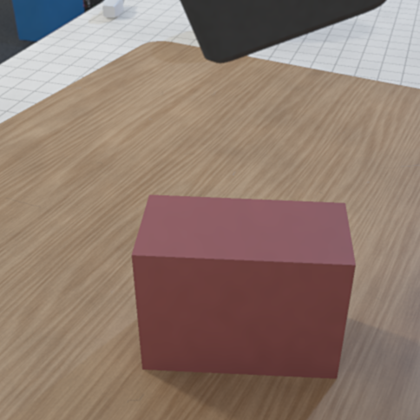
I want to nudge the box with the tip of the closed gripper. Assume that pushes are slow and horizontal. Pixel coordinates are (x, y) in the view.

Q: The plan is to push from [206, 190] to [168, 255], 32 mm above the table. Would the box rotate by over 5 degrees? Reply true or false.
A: true
